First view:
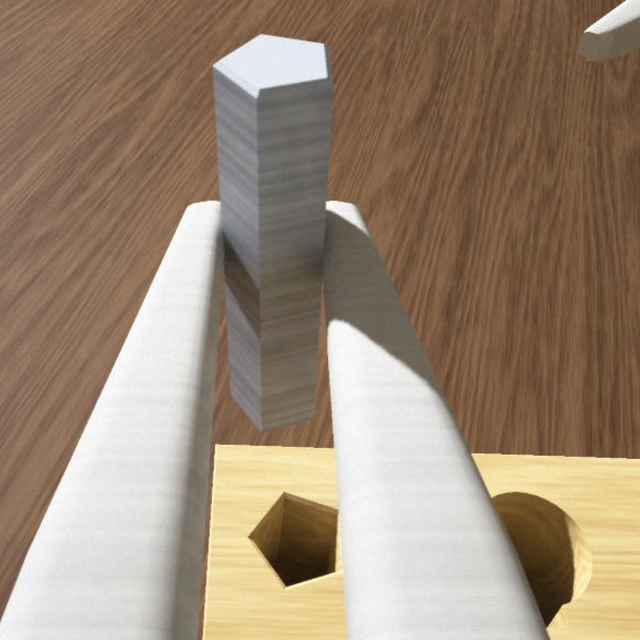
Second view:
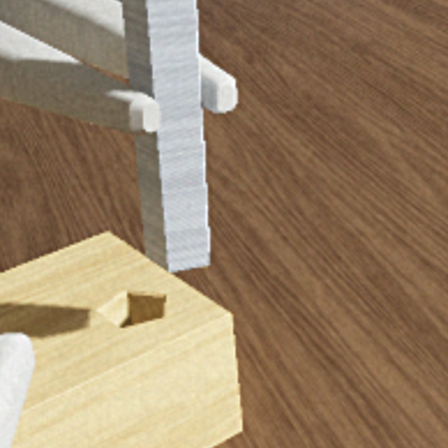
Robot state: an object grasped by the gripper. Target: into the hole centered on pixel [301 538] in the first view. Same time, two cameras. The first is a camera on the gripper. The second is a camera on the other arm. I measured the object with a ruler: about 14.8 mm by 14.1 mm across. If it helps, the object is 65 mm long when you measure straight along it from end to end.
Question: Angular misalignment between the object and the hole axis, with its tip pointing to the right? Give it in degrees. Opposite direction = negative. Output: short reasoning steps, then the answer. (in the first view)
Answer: Tip at (276, 398)
50 mm back along its center line: (277, 163)
If it were straight, that would be at (299, 163)
The difference has a component of 22.0 px to the left
At about 7.63 px/mm, that's 22.0 / 7.63 = 2.9 mm
Its rear end leans asin(2.9 / 50) = 3° that way, so its tip points to the right
=> 3

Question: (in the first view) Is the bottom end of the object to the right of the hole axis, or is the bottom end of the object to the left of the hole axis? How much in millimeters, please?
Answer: left, 7.4 mm

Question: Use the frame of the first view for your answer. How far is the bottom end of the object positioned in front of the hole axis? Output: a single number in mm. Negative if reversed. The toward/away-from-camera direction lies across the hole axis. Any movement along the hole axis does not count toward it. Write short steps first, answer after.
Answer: The first view: tip at (276, 398), hole at (301, 538)
The second view: tip at (181, 259), hole at (134, 307)
Let g be the gap along the axis, d the offset away from the first view's camera, and s the offset to the right in the first view
s ≈ -7.4 mm
In the first view it looks 21.1 mm out along the axis: 0.47 g + 0.88 d + 0.05 s = 21.1
In the second view it looks 9.1 mm out along the axis: 0.85 g - 0.5 d - 0.18 s = 9.1
Solving: g = 17.9 mm, d = 14.9 mm
=> -14.9
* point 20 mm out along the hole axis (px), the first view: (311, 474)
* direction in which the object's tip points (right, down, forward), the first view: [0.00, 0.76, 0.65]
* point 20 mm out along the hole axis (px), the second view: (122, 234)
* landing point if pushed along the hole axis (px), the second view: (189, 325)
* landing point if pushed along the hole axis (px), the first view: (270, 457)
